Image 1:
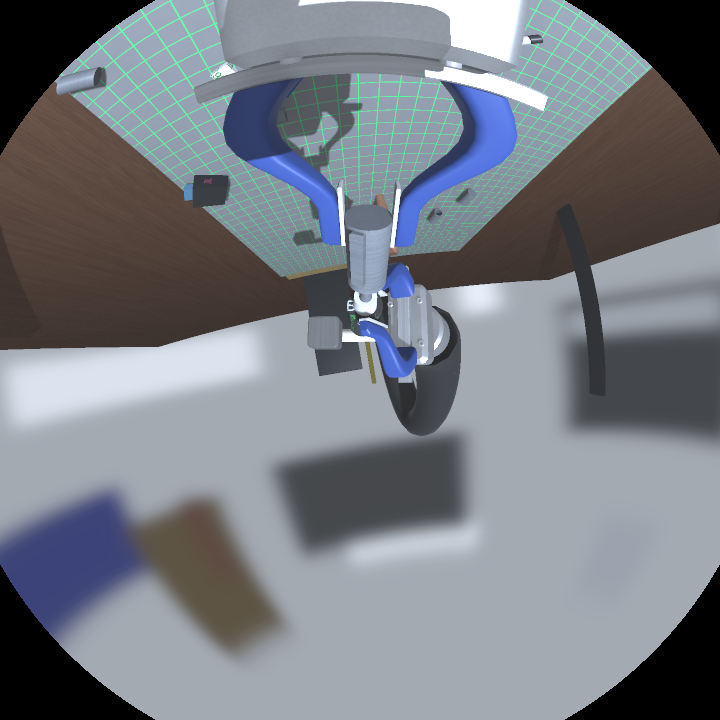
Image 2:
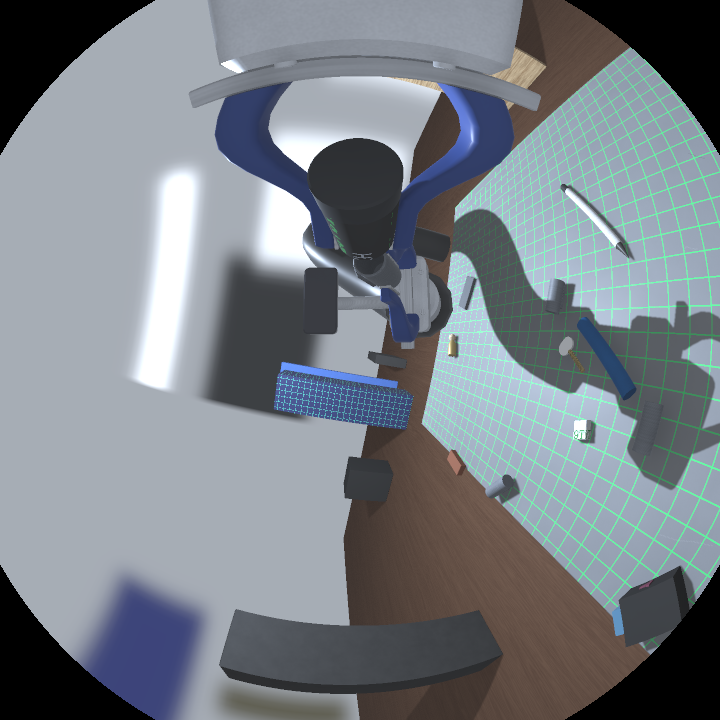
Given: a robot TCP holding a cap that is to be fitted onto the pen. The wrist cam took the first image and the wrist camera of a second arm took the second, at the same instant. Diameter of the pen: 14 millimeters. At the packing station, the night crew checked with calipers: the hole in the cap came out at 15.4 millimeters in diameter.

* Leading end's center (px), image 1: (366, 280)
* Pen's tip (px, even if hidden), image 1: (366, 290)
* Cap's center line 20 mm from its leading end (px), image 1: (367, 247)
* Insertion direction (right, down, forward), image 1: [-0.01, 0.12, 0.99]
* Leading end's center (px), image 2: (369, 259)
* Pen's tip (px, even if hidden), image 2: (367, 251)
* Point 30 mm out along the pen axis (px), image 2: (370, 268)
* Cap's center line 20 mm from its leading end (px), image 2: (380, 269)
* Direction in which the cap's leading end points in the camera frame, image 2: [-0.36, 0.07, -0.93]
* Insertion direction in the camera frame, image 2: [-0.08, 0.09, -0.99]
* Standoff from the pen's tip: 12.6 mm
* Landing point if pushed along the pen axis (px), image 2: (367, 251)
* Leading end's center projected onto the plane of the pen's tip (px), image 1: (366, 290)
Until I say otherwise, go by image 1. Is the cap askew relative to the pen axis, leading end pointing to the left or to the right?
Right
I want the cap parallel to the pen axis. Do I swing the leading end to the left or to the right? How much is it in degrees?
2° left
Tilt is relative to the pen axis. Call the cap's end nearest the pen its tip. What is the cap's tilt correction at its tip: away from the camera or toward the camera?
The tip needs 16° away from the camera.
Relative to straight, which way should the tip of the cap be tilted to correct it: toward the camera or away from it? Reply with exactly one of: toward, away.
away
